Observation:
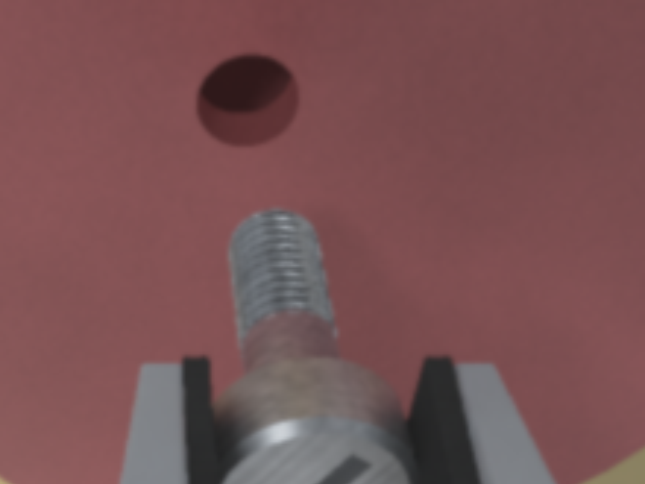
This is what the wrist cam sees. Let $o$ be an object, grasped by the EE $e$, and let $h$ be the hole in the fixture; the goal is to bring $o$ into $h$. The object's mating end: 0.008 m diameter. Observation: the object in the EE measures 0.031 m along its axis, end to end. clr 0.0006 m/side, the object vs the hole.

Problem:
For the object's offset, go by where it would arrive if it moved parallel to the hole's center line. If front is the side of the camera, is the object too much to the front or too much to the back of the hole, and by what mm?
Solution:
Too much to the back, 7.9 mm.

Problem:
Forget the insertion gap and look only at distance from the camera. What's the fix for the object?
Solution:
Move it toward the camera.

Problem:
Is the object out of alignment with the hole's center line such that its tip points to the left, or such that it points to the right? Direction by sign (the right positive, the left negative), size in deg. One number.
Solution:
-0.7
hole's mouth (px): (247, 102)
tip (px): (272, 244)
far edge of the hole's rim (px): (253, 146)
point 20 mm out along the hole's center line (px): (265, 238)
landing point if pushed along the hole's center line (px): (263, 174)
